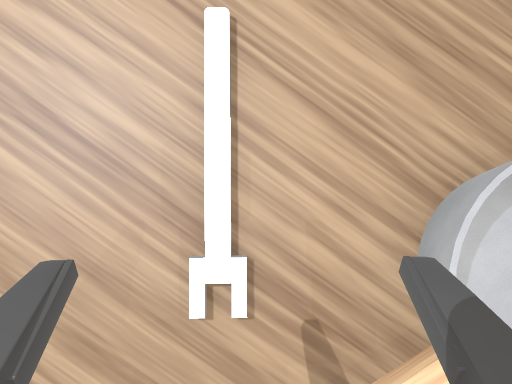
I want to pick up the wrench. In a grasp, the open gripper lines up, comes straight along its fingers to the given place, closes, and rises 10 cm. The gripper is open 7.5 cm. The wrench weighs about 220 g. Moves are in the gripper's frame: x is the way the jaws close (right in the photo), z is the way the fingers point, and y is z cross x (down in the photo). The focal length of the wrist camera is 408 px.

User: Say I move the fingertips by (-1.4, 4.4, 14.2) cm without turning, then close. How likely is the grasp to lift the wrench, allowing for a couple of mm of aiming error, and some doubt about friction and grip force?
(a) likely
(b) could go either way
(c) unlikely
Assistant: b
